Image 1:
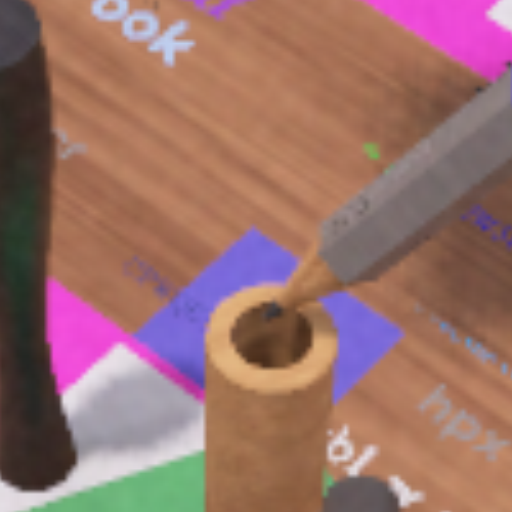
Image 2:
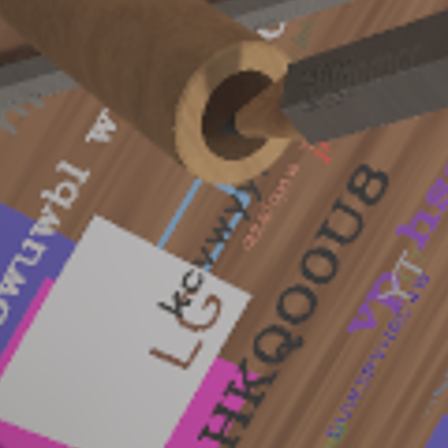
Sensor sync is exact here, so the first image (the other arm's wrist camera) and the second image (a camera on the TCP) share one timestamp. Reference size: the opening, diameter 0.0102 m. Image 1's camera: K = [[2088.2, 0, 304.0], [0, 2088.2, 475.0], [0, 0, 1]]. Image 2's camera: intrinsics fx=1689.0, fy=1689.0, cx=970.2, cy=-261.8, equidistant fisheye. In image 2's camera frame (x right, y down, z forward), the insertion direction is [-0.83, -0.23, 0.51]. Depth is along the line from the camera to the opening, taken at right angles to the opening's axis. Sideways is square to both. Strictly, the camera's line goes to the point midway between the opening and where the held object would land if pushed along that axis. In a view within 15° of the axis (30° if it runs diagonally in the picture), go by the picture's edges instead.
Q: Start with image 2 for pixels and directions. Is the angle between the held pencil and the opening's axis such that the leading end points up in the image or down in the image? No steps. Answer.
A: down
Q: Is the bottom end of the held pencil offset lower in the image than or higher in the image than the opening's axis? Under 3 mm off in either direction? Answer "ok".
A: ok
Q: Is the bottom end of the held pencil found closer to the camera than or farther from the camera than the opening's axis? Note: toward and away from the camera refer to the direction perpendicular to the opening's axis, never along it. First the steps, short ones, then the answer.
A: Image 2: leading end at [223, 129], opening at [241, 115]
Image 1: leading end at [266, 316], opening at [272, 335]
Let g be the gap along the axis, d the offset away from image 2's camera, and s the offset downward in image 2
s ≈ 2.3 mm
In image 2 it looks -0.8 mm out along the axis: 0.66 g + 0.75 d - 0.01 s = -0.8
In image 1 it looks 2.3 mm out along the axis: 0.58 g - 0.62 d + 0.53 s = 2.3
Solving: g = 0.4 mm, d = -1.4 mm
So: closer
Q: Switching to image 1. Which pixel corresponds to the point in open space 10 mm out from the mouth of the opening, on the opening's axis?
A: [274, 286]
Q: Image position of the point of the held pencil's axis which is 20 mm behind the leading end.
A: [359, 242]
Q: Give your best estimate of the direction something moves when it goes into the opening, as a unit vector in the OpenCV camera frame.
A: [-0.04, 0.53, 0.85]
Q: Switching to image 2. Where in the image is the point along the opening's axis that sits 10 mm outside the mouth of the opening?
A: [296, 153]
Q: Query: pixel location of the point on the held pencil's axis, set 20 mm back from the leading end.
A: [332, 95]
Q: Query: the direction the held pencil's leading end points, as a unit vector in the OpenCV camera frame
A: [-0.82, 0.32, 0.47]
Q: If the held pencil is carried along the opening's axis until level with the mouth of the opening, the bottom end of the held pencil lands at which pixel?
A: [221, 127]
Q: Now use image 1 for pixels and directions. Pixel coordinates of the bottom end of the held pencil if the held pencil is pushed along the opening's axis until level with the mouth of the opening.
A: [266, 318]
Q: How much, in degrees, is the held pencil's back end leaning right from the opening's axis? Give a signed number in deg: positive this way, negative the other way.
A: 32
